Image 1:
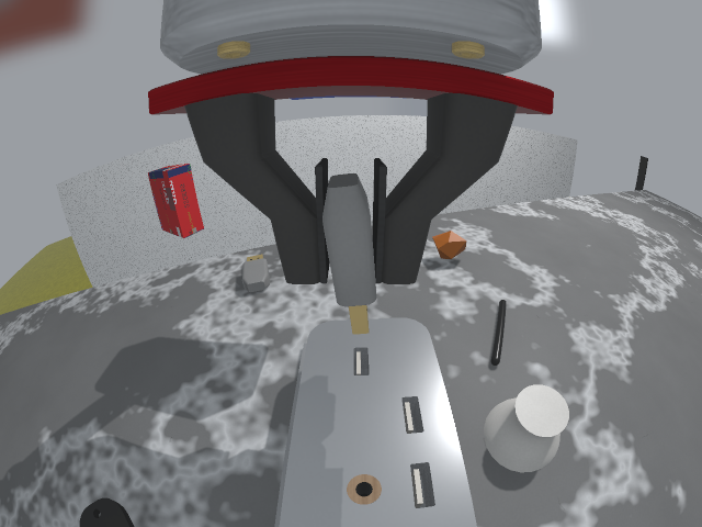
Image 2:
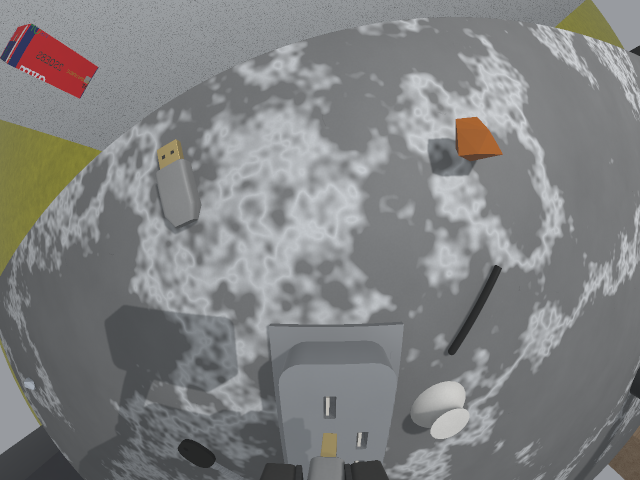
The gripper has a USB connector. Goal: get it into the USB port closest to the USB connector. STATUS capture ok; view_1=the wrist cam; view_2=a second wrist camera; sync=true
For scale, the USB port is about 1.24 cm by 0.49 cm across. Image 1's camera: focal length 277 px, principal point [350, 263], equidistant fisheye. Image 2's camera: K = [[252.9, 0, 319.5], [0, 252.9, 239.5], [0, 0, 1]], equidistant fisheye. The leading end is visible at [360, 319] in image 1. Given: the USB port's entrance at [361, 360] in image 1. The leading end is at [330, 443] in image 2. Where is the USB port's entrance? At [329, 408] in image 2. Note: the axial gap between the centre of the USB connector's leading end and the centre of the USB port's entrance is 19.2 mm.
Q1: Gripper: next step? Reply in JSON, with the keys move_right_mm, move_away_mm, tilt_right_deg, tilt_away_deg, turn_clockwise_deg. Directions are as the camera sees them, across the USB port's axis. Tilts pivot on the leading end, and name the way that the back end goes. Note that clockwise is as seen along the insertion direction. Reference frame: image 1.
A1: {"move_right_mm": -0.1, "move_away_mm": 0.7, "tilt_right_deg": 4, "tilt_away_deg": 2, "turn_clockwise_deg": 0}
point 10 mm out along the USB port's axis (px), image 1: [360, 340]
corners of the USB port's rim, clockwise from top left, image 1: [353, 347], [367, 347], [369, 375], [353, 375]
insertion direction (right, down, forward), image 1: [0.04, 0.87, 0.49]
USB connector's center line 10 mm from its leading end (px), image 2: [328, 465]
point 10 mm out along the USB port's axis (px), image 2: [329, 424]
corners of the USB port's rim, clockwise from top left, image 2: [323, 396], [336, 396], [335, 418], [323, 418]
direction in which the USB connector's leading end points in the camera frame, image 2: [0.09, -0.08, 0.99]
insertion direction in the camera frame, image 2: [0.03, -0.04, 1.00]
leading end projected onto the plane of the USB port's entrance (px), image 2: [330, 409]
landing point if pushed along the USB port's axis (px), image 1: [361, 362]
